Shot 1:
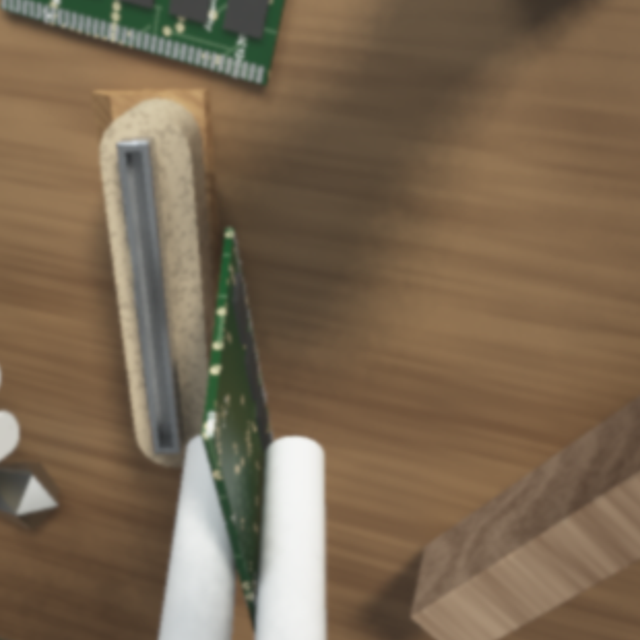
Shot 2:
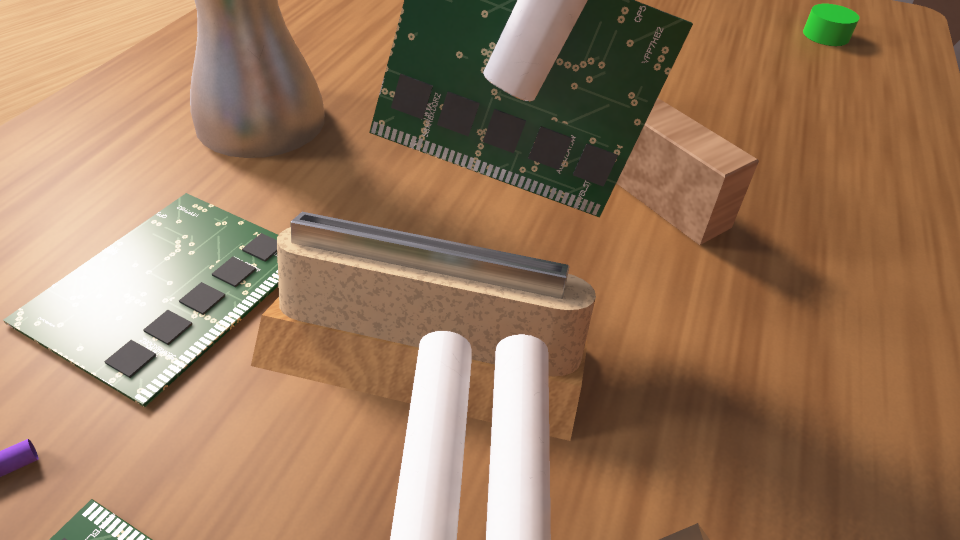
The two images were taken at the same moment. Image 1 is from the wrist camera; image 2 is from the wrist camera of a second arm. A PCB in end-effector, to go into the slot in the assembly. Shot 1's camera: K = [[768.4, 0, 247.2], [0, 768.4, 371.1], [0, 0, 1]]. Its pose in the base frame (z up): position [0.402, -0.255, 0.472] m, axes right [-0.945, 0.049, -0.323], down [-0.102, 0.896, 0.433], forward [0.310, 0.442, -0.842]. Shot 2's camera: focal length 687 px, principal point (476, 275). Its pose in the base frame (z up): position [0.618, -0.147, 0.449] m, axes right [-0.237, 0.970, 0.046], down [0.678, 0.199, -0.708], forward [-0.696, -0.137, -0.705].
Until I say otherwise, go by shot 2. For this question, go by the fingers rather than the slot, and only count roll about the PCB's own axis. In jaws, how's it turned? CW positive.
-9.3°

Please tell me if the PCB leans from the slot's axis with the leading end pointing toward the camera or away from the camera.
Away

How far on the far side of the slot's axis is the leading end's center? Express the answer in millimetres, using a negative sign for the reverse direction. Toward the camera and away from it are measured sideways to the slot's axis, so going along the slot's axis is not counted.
23.0

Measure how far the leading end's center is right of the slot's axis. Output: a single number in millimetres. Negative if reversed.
14.5

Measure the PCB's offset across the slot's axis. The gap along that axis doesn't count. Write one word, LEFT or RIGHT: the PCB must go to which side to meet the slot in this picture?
LEFT

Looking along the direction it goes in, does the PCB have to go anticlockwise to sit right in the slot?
No

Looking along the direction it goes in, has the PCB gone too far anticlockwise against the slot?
Yes
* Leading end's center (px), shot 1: (257, 371)
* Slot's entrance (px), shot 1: (151, 313)
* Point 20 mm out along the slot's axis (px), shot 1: (135, 348)
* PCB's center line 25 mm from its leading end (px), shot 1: (254, 449)
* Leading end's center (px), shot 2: (485, 174)
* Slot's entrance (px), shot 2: (428, 242)
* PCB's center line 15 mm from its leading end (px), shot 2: (502, 129)
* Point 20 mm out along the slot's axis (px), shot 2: (433, 175)
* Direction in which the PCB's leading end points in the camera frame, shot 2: [-0.32, 0.80, 0.50]
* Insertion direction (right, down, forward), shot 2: [-0.11, 0.86, 0.49]
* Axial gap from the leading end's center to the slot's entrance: 12.7 mm
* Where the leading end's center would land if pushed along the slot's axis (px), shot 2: (481, 213)
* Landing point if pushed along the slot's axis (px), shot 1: (259, 347)

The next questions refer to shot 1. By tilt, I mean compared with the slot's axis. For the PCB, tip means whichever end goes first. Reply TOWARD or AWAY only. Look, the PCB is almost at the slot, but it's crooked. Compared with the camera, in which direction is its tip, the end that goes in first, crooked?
TOWARD

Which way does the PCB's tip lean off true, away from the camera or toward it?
Toward

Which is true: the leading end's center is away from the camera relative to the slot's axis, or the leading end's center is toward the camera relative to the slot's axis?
Away

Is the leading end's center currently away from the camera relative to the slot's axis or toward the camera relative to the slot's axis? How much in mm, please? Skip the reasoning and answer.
1.3 mm away
